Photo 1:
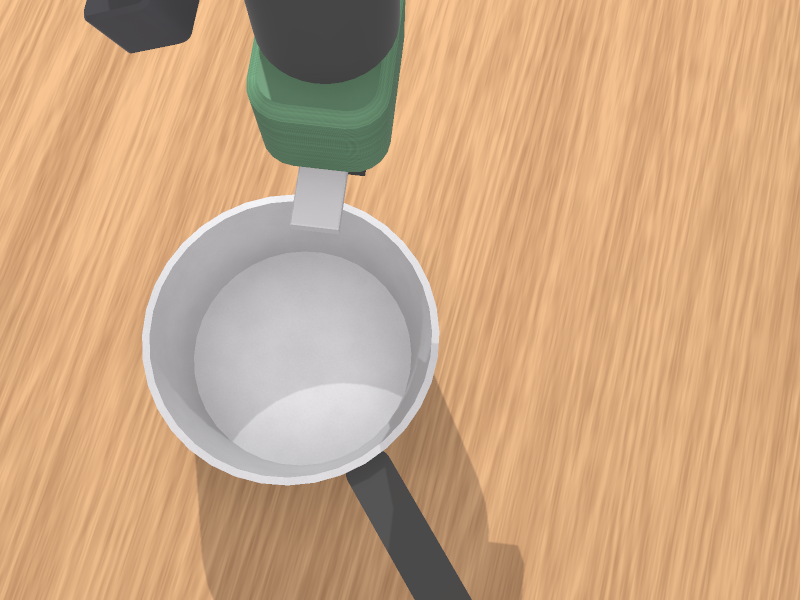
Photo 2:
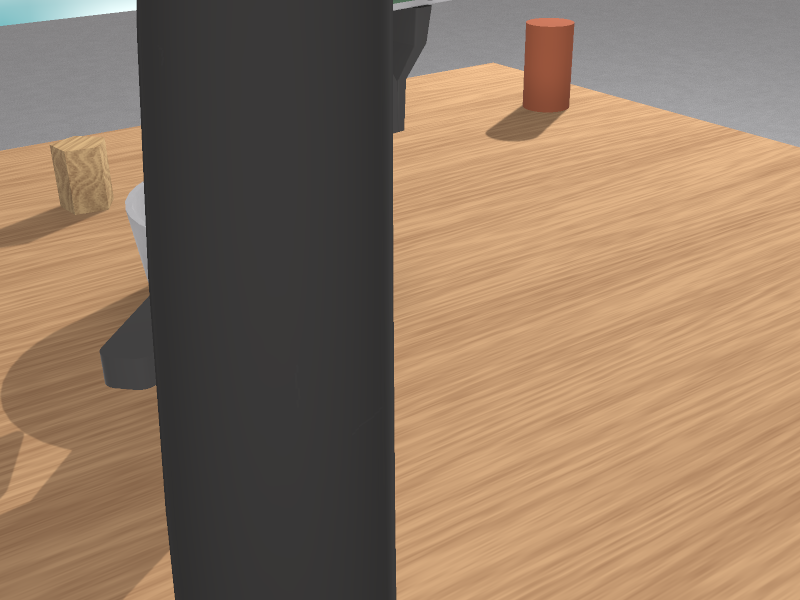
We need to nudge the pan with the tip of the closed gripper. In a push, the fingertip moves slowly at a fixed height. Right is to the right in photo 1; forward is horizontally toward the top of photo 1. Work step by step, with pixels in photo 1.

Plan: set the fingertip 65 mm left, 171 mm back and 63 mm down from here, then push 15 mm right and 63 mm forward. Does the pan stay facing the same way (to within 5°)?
Center of mass: (305, 359)
Path: (214, 537) to (250, 409)
Looking along the push, its line passes 21 mm left of the center of mass.
Pushing on the left turns it clockwise.
Answer: No.
